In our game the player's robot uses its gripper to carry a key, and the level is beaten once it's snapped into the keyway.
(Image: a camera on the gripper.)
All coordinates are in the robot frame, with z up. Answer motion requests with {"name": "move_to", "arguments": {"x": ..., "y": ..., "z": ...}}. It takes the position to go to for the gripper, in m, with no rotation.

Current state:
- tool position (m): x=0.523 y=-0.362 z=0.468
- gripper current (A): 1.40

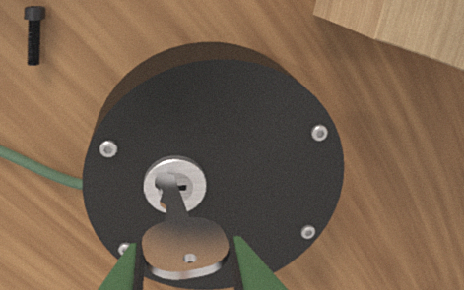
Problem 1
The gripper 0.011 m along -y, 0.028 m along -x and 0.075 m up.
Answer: {"name": "move_to", "arguments": {"x": 0.495, "y": -0.373, "z": 0.543}}
